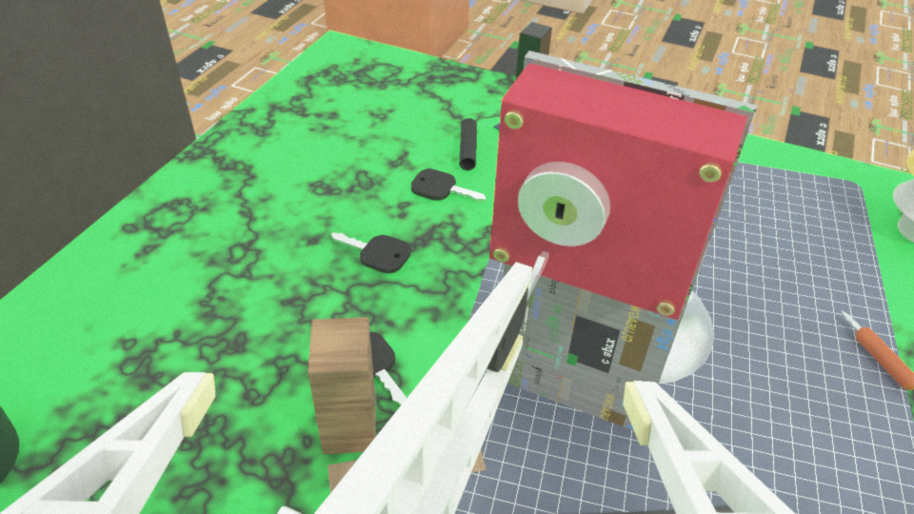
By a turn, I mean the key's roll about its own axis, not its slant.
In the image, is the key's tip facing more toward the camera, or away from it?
Away
